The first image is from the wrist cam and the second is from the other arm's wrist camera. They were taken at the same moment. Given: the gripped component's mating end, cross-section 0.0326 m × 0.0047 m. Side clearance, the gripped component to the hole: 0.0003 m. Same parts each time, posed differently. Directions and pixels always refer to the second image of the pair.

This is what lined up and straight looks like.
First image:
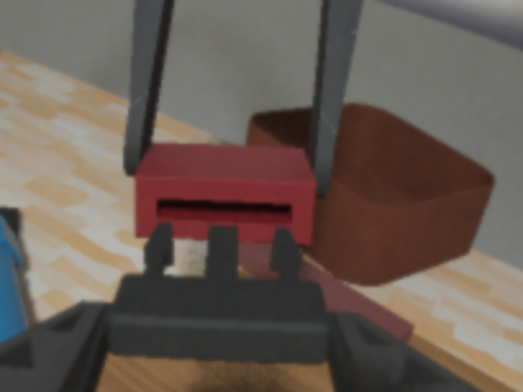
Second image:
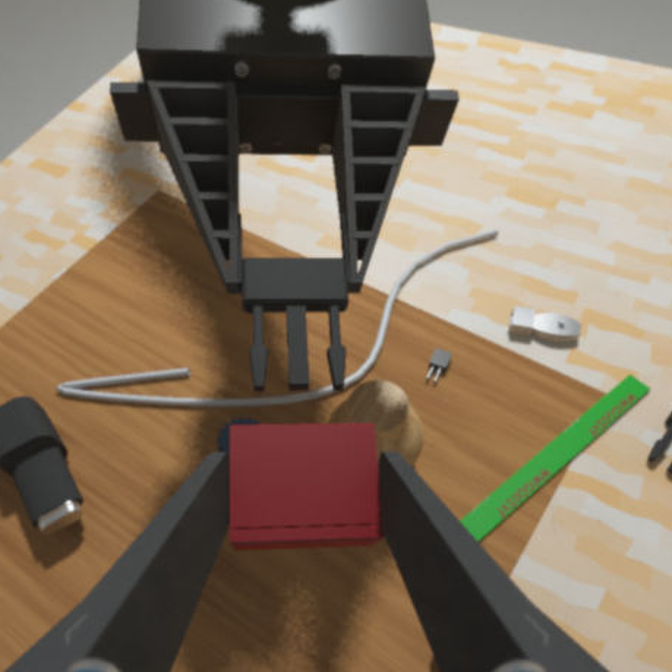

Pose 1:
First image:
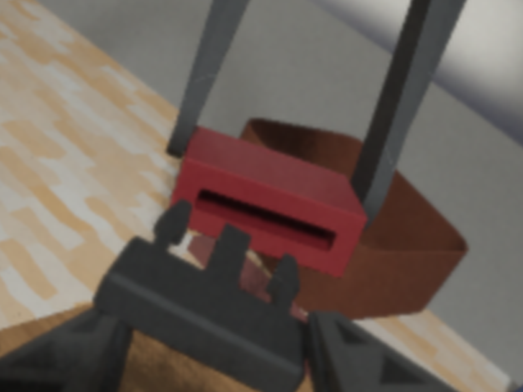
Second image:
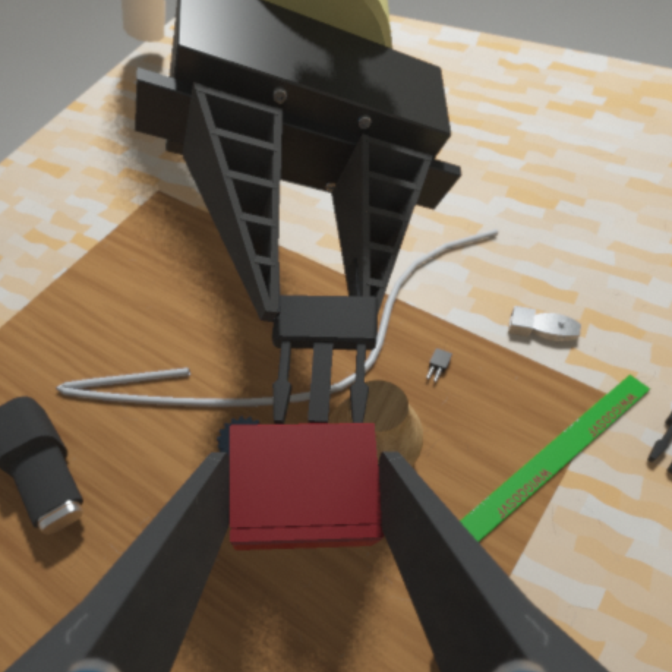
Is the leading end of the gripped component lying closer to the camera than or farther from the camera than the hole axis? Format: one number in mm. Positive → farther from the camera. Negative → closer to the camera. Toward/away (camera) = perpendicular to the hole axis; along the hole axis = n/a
5.1

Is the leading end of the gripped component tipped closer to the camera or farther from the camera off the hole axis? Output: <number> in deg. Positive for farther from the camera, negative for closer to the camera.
-2.1

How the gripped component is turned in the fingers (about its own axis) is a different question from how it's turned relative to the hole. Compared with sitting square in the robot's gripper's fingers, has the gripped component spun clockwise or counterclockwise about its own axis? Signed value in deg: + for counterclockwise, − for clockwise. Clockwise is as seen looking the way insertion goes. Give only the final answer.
-24.2

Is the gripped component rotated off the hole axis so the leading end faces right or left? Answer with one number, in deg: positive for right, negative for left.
-6.7

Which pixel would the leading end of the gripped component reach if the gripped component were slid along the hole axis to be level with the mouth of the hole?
[318, 436]

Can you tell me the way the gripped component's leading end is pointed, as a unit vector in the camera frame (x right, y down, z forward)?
[-0.08, 0.95, -0.31]

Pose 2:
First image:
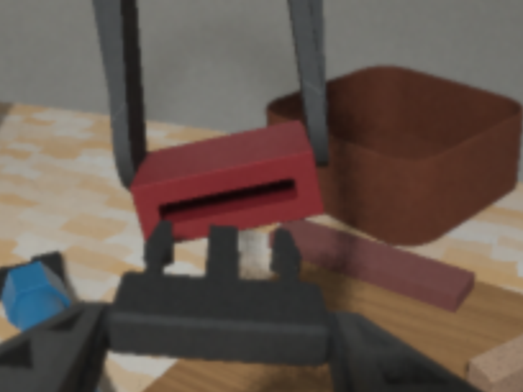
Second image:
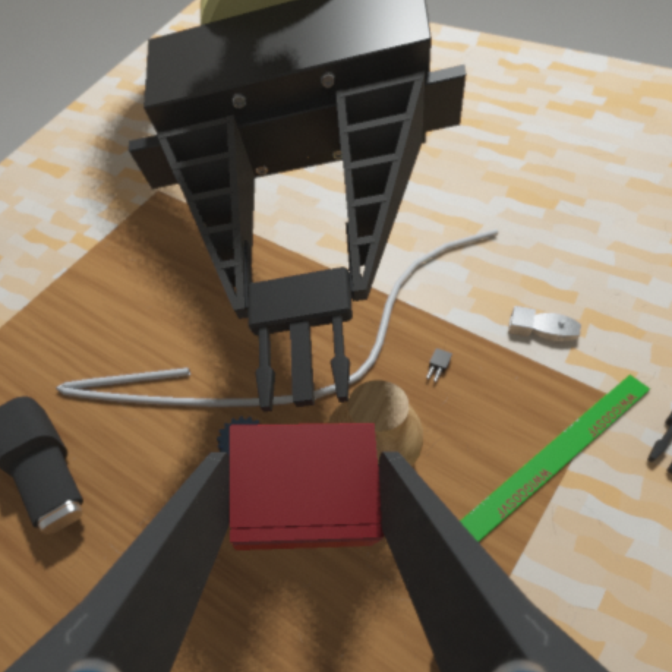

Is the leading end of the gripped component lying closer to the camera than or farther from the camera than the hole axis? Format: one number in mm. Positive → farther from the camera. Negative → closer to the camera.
3.8

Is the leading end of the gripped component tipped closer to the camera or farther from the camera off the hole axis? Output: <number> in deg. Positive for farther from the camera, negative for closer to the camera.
0.0

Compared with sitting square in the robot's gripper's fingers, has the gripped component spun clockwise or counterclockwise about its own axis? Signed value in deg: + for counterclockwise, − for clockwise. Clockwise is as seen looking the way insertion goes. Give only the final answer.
-1.5

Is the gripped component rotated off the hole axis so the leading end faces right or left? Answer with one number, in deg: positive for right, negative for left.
0.0

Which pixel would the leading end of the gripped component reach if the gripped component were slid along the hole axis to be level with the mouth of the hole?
[305, 436]

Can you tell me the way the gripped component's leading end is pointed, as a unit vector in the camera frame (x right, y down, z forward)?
[0.04, 0.96, -0.28]

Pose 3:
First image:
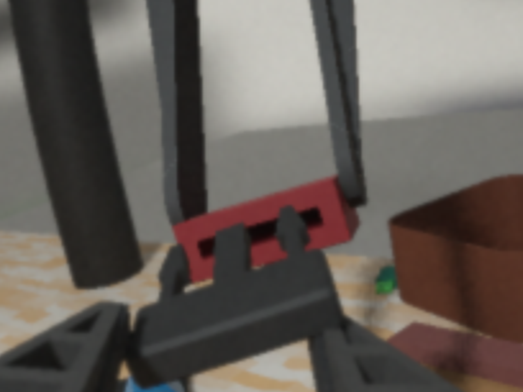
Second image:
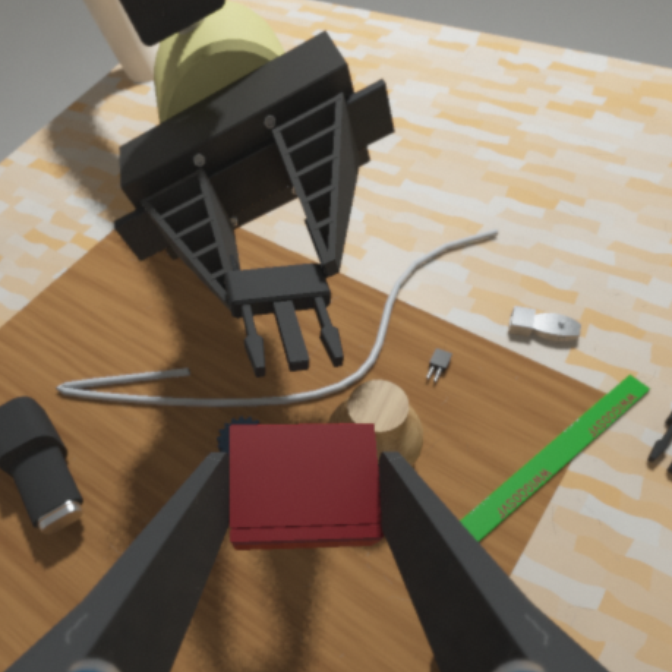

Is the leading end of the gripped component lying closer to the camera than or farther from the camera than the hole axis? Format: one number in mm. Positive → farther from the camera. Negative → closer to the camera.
-3.0

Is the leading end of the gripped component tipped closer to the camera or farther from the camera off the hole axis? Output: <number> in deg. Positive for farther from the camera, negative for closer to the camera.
-16.1

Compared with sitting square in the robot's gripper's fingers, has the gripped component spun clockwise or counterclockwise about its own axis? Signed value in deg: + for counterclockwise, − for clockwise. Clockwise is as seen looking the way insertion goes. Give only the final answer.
23.1

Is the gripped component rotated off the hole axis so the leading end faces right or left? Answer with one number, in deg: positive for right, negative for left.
10.3

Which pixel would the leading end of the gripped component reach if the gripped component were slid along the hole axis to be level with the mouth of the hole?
[302, 429]

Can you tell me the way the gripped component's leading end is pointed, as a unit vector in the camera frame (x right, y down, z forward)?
[0.21, 0.82, -0.53]

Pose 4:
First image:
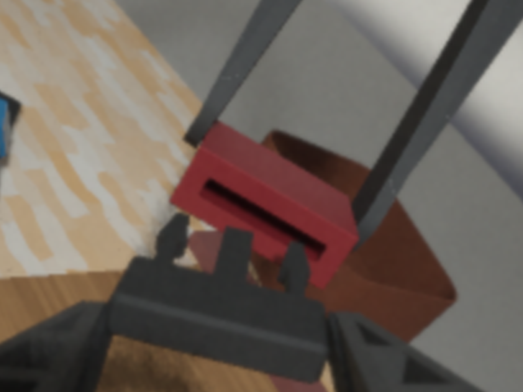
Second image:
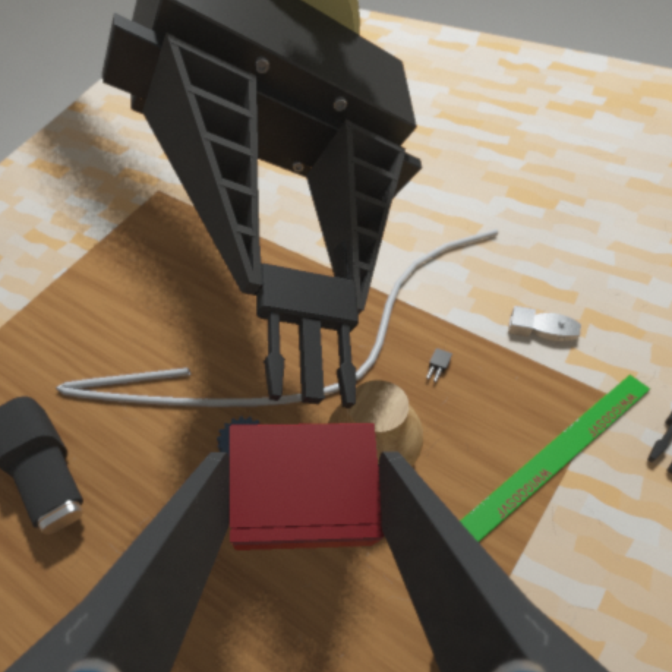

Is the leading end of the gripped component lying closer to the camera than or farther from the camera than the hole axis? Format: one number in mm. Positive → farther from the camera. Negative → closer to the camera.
3.2

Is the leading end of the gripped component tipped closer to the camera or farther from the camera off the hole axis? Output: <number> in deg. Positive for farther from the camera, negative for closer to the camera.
0.0

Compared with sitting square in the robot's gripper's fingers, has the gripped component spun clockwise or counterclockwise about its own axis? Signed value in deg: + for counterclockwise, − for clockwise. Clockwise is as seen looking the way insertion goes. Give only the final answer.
-11.0

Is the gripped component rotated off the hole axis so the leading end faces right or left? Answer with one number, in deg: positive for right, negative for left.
0.0

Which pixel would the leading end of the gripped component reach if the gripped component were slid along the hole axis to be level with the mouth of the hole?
[314, 435]

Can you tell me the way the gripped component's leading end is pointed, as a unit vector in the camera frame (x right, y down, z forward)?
[0.04, 0.96, -0.28]

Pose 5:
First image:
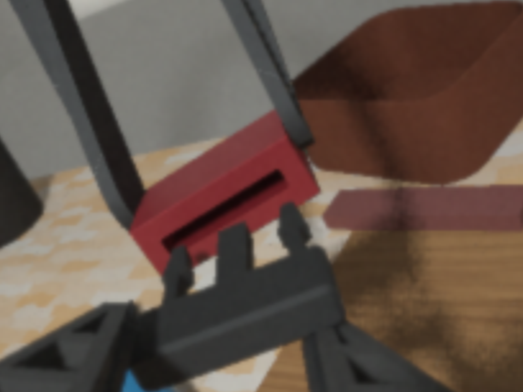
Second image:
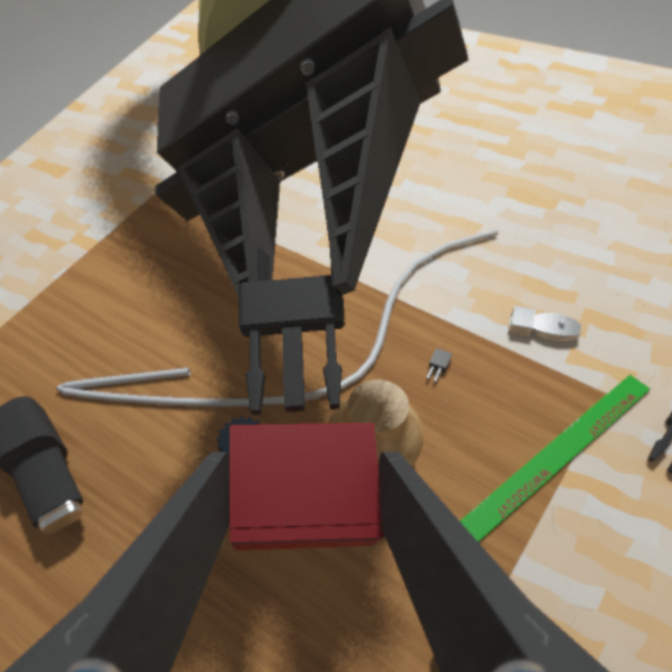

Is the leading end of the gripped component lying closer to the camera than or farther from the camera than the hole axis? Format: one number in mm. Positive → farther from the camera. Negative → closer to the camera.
2.7

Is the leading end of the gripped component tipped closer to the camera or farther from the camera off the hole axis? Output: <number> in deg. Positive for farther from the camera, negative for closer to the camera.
0.0

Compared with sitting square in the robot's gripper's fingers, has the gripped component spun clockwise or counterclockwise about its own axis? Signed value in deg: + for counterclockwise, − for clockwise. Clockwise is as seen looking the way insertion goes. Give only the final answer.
26.2

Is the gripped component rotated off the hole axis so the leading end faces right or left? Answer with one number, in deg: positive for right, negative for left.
-0.4

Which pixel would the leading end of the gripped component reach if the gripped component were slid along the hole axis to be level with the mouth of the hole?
[296, 435]

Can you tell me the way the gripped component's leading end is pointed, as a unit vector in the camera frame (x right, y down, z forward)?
[0.03, 0.96, -0.28]
